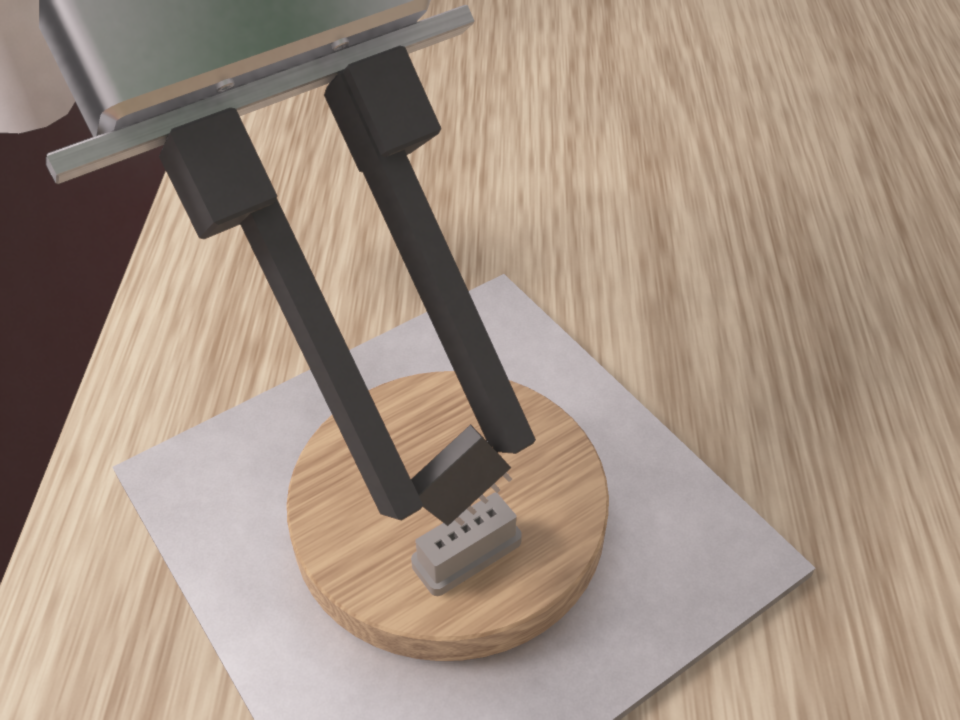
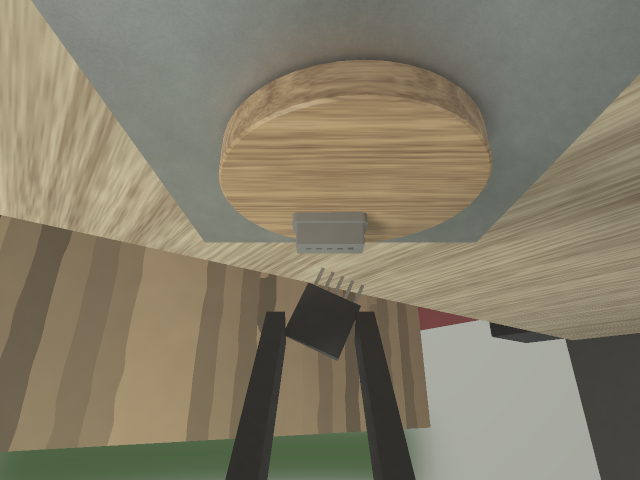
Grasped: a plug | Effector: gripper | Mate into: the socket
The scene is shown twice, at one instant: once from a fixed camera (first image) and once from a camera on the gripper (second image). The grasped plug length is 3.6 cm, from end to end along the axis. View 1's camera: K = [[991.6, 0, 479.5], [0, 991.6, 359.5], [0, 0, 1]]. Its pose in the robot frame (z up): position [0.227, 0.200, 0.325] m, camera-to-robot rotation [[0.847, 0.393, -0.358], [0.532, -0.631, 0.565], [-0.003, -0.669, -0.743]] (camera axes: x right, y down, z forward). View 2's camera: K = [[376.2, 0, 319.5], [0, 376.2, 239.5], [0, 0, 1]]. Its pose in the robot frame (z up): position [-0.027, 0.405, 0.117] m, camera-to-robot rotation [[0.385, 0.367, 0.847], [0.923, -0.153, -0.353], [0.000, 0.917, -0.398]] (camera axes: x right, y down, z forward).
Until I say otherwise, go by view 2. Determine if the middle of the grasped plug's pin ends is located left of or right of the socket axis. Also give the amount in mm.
5.9 mm right

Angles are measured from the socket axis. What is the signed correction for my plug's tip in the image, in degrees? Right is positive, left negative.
-25°

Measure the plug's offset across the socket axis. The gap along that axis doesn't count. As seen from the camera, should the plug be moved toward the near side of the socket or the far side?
near

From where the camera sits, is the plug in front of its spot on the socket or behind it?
behind

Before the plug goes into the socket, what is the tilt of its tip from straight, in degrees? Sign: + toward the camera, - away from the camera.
-2°

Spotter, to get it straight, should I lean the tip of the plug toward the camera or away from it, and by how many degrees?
Toward the camera, 2°

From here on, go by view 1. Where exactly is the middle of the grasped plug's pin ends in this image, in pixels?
(485, 500)

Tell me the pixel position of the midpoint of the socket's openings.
(466, 528)

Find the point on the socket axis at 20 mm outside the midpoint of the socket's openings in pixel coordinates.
(465, 493)

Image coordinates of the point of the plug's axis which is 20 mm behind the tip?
(462, 479)

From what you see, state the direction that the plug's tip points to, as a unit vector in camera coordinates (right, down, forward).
[0.35, 0.43, 0.83]

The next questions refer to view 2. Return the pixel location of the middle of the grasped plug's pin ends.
(342, 276)

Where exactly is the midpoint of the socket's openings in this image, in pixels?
(329, 248)

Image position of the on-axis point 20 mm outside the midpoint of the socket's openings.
(330, 289)

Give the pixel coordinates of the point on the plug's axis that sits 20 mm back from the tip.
(325, 314)

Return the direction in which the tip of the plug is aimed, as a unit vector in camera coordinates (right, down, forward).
[0.42, -0.83, 0.37]

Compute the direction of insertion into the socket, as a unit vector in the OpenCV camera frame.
[0.00, -0.92, 0.40]

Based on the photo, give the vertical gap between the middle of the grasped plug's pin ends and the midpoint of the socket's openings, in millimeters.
13.3

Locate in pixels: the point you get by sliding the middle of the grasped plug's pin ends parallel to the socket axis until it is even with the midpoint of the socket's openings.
(342, 250)

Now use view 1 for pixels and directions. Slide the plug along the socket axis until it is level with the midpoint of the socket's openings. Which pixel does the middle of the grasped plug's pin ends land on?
(485, 523)

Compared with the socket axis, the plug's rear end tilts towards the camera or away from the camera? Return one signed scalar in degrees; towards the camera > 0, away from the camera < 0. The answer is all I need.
14

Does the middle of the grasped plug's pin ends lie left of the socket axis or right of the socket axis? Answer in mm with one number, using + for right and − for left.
6.3
